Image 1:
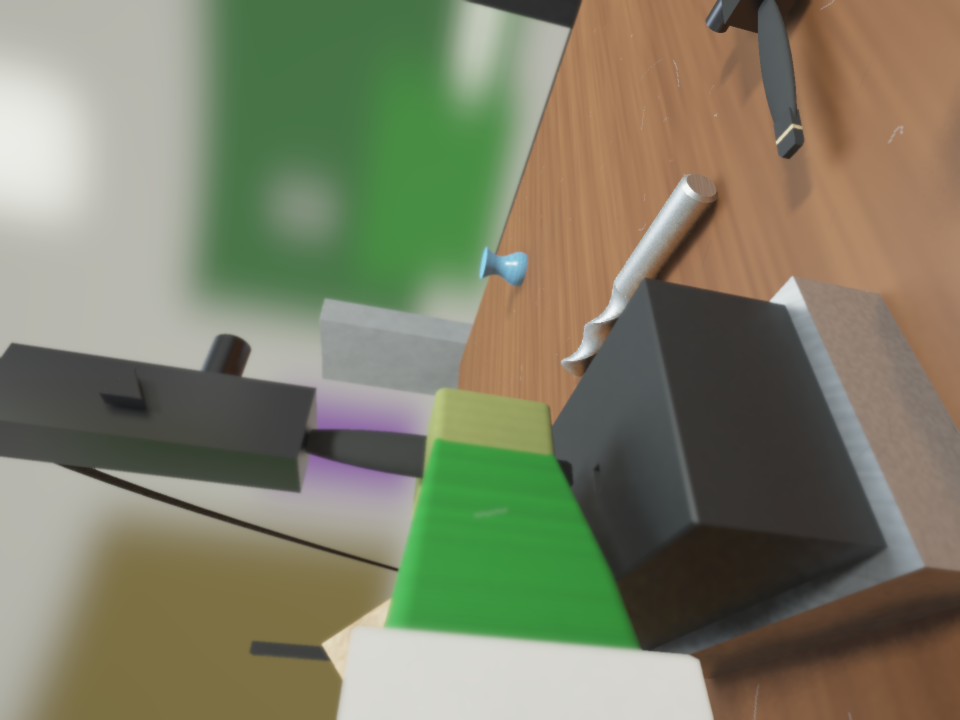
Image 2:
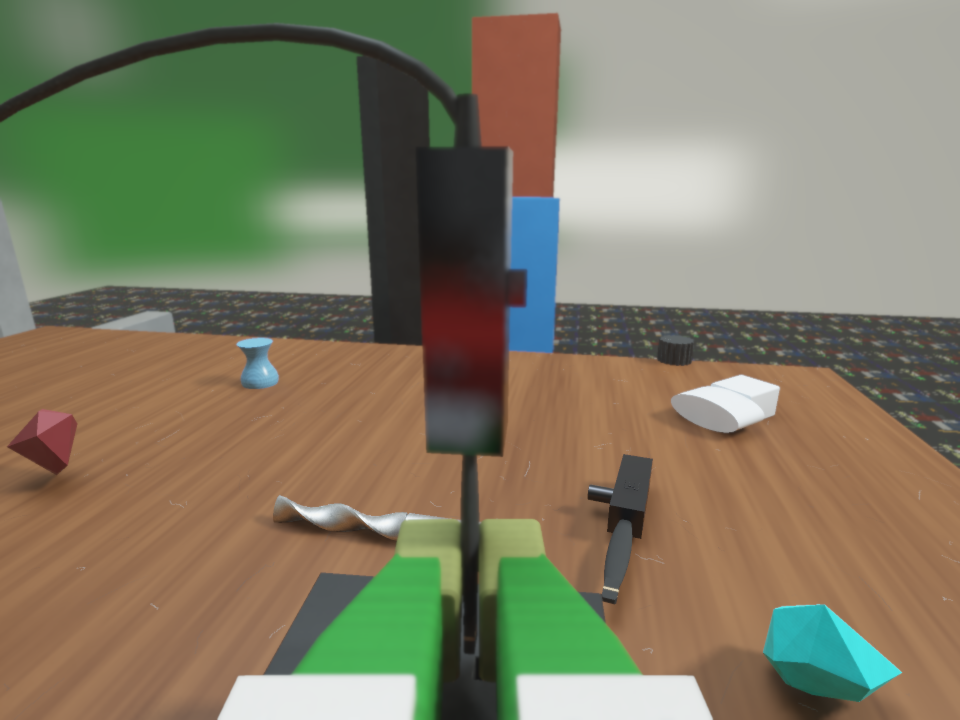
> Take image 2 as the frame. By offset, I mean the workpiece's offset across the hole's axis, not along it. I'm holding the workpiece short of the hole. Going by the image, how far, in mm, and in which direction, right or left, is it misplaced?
1.7 mm, left
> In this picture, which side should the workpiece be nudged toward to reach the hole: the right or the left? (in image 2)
It should be nudged toward the right.
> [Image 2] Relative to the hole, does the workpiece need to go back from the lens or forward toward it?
Forward toward the lens, 1.3 mm.
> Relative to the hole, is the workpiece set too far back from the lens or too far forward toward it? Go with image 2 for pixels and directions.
Too far back from the lens, 1.3 mm.
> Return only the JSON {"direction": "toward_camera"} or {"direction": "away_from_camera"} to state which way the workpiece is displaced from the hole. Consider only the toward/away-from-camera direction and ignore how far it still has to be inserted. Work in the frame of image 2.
{"direction": "away_from_camera"}
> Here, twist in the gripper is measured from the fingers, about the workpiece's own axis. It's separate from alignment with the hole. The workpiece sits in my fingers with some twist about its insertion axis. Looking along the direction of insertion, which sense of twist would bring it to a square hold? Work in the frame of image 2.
Counterclockwise
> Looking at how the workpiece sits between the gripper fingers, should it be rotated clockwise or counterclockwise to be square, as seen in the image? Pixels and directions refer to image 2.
Counterclockwise
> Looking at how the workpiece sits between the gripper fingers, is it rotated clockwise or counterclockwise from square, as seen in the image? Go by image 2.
Clockwise
